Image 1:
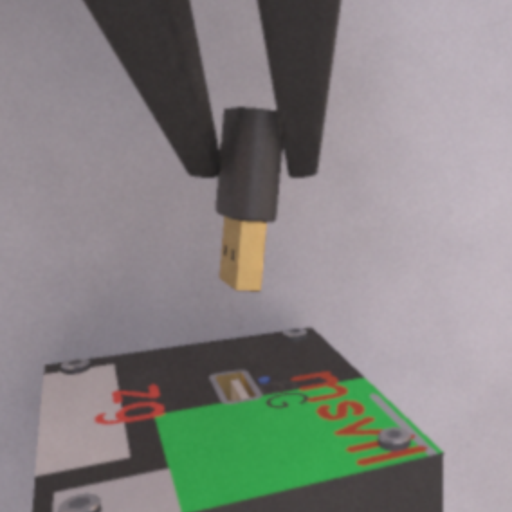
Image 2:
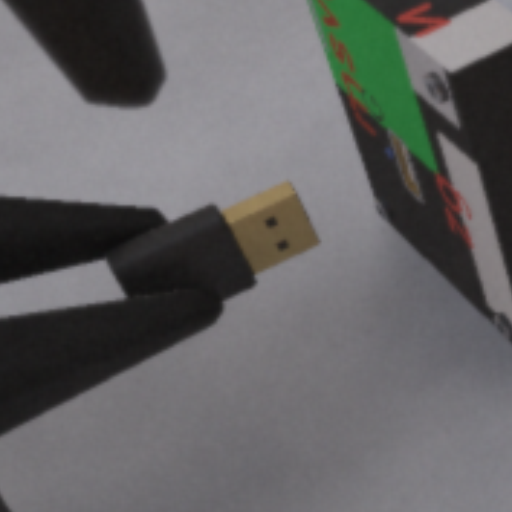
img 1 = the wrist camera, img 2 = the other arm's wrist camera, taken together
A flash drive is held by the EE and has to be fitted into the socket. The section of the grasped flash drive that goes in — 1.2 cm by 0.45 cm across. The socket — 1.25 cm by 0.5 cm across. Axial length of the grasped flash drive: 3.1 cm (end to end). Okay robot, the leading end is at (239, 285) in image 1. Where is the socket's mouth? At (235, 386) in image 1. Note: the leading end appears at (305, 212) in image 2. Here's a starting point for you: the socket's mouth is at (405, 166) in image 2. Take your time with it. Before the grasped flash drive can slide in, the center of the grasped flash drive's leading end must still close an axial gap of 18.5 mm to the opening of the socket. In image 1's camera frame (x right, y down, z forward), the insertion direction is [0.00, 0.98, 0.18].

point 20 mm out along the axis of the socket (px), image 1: (229, 278)
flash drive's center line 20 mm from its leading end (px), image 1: (248, 171)
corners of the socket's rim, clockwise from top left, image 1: (214, 376), (241, 371), (257, 396), (228, 402)
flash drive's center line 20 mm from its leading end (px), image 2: (190, 265)
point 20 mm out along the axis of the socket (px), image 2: (301, 220)
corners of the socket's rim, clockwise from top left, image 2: (390, 132), (404, 145), (421, 199), (407, 186)
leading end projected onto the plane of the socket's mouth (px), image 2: (401, 162)
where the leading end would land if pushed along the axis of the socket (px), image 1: (243, 384)
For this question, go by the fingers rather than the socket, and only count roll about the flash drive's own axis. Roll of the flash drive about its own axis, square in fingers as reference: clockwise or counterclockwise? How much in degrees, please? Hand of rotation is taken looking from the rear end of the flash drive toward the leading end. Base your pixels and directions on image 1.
28° counterclockwise
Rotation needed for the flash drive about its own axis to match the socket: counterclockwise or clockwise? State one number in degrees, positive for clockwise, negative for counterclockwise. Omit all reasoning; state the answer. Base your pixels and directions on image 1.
3
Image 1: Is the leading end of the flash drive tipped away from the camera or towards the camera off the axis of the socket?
towards
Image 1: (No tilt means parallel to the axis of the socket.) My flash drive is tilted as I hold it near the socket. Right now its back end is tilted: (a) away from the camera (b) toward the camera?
a
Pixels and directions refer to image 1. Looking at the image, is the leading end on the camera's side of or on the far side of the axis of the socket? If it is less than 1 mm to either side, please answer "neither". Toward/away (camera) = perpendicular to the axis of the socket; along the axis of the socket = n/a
neither
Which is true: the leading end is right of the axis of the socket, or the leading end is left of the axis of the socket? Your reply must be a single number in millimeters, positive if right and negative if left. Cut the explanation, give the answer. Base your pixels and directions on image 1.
1.5
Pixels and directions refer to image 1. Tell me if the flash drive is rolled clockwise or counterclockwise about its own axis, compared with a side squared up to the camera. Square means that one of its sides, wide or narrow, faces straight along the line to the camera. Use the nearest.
counterclockwise
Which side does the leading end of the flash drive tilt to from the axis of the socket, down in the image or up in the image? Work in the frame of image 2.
down
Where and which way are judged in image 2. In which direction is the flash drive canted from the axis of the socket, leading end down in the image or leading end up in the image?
down
